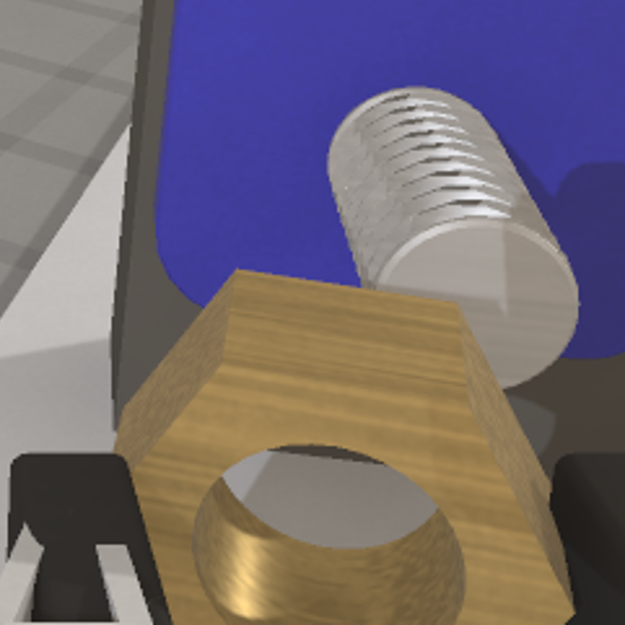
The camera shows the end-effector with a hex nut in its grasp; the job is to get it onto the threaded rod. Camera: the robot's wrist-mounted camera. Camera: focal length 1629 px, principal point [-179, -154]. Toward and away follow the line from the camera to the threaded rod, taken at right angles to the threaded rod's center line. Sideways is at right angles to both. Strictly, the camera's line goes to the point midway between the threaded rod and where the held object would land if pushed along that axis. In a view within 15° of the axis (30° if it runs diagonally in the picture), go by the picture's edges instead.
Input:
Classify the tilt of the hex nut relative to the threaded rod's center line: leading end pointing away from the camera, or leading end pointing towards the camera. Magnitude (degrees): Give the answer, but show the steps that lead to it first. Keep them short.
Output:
Leading end at [329, 444]
10 mm back along its center line: [326, 528]
If it were straight, that would be at [351, 537]
The difference has a component of 12.2 px towards the camera
At about 13.2 px/mm, that's 12.2 / 13.2 = 0.9 mm
Its back end leans asin(0.9 / 10) = 5° that way, so its leading end points away from the camera
Answer: away, 5 degrees
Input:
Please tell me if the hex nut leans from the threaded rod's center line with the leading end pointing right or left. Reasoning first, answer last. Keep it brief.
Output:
Leading end at [329, 444]
10 mm back along its center line: [326, 528]
If it were straight, that would be at [351, 537]
The difference has a component of 21.0 px left
At about 15.31 px/mm, that's 21.0 / 15.31 = 1.4 mm
Its back end leans asin(1.4 / 10) = 8° that way, so its leading end points right
Answer: right
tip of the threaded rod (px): [476, 310]
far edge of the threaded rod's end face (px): [501, 388]
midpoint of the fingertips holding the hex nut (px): [333, 522]
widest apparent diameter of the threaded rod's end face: 194 px
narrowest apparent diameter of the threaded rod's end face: 163 px
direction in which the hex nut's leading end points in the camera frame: [0.31, -0.22, 0.93]
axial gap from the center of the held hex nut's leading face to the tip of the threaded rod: 13.4 mm
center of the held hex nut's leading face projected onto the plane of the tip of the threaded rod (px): [305, 341]
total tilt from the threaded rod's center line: 10 degrees
